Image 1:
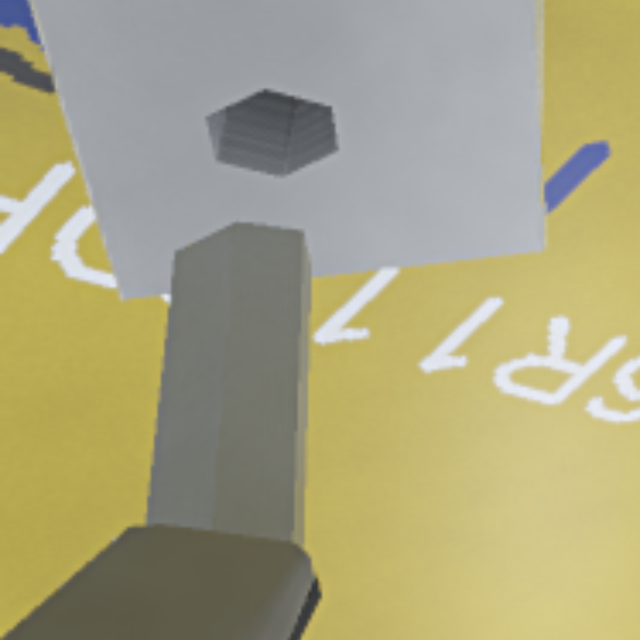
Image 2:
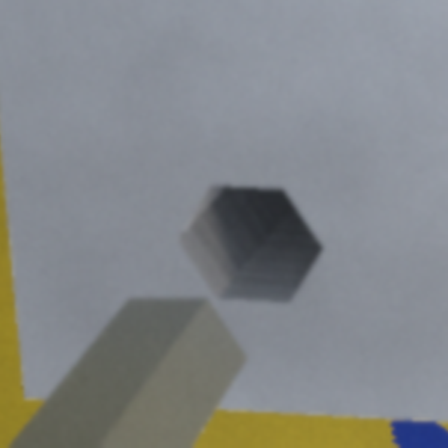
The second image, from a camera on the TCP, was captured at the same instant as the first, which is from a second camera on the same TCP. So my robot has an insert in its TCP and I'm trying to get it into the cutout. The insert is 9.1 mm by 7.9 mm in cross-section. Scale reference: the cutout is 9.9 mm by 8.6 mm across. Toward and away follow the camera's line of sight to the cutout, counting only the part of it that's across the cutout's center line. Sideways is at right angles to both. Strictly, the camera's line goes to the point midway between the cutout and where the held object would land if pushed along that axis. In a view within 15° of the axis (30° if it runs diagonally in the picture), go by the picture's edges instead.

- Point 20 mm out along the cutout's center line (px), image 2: (87, 441)
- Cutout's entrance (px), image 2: (250, 244)
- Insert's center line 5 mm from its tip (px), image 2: (139, 400)
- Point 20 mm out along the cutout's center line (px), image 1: (230, 348)
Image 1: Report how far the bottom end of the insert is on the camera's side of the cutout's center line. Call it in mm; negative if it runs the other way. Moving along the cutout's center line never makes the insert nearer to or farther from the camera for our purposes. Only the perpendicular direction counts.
-0.6
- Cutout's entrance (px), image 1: (274, 134)
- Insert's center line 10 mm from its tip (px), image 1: (237, 377)
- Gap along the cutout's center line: 11.3 mm
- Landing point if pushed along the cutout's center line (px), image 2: (258, 250)
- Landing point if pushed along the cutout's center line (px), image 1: (269, 139)
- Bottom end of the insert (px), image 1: (245, 252)
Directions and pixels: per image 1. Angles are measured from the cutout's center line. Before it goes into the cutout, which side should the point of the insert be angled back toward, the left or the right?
It should be angled back toward the right.
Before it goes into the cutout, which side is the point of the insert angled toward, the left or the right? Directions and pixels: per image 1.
It's angled toward the left.
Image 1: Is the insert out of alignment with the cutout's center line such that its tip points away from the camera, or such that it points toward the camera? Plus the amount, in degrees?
5 degrees toward
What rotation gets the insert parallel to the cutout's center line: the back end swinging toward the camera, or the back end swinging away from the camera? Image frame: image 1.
Toward
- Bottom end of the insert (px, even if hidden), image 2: (173, 353)
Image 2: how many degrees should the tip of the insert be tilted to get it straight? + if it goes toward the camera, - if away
+7°
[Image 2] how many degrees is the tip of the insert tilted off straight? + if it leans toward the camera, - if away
-7°
